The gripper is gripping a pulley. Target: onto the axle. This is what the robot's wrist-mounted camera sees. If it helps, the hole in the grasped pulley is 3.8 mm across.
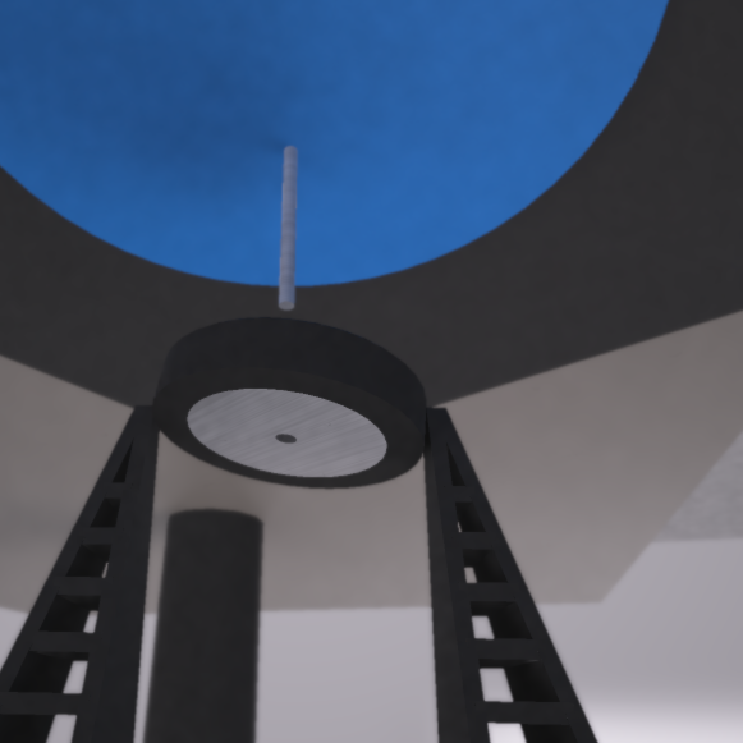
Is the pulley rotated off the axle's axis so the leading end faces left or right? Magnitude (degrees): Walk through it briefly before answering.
Leading end at (293, 391)
10 mm back along its center line: (285, 441)
If it were straight, that would be at (292, 442)
The difference has a component of 7.4 px left
At about 5.75 px/mm, that's 7.4 / 5.75 = 1.3 mm
Its tail end leans asin(1.3 / 10) = 7° that way, so its leading end points right
Answer: Right, 7°
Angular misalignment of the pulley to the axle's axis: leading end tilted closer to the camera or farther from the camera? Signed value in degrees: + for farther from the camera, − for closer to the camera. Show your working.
If it were straight, the pulley would be seen about 63° from end-on
It's seen about 62° from end-on
Its tail end leans 63 - 62 = 1° closer to the camera, so its leading end points farther from the camera
Answer: 1
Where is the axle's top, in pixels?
(286, 305)
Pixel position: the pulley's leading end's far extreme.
(291, 444)
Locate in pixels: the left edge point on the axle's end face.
(278, 305)
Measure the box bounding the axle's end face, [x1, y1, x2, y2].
[278, 301, 294, 310]
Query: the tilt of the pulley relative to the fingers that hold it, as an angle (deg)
8°
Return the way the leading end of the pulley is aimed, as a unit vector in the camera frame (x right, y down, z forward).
[0.14, -0.86, 0.49]
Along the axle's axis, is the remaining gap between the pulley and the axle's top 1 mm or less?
No
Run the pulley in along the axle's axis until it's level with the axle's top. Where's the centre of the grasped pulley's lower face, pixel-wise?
(295, 305)
